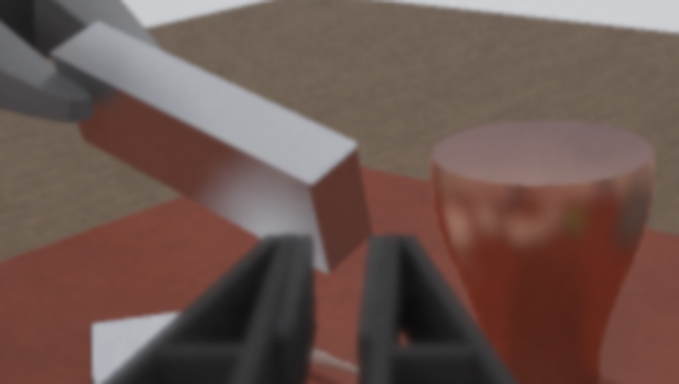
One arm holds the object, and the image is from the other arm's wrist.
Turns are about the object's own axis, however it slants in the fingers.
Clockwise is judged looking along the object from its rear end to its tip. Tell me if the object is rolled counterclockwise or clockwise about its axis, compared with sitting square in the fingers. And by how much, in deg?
20 deg clockwise
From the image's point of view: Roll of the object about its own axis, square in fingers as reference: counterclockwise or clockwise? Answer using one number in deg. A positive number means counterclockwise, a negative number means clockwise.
20
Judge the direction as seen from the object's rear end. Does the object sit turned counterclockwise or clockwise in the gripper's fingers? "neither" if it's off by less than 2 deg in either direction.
clockwise
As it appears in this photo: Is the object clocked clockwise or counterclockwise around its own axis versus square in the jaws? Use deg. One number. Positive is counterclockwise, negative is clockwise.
20
